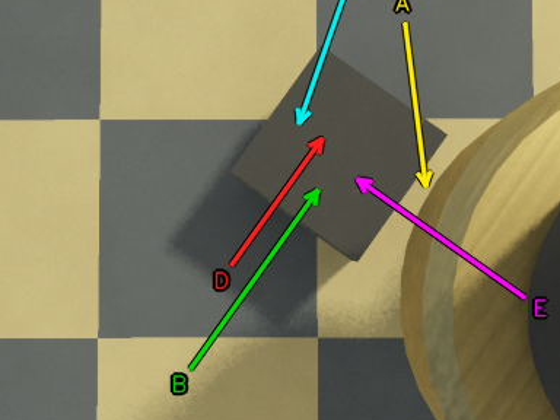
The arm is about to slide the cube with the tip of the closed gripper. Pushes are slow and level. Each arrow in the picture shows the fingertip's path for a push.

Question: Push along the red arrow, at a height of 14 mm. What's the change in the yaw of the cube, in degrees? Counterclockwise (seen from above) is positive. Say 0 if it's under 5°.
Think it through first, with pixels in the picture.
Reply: The push goes from (232, 264) to (321, 139).
In the picture, it goes mostly up.
The center of mass is at (337, 160).
The push's line passes left of the center of mass.
Pushing up, left of the center of mass, turns it clockwise.
Answer: -32
